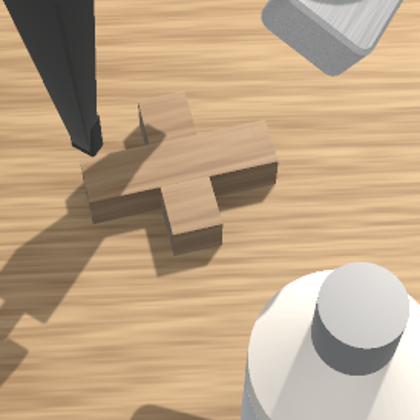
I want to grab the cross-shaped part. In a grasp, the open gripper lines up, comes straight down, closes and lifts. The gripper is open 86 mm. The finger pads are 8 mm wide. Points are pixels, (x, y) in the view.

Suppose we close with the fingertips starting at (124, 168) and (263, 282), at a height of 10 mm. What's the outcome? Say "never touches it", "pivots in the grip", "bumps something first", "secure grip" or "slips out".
bumps something first
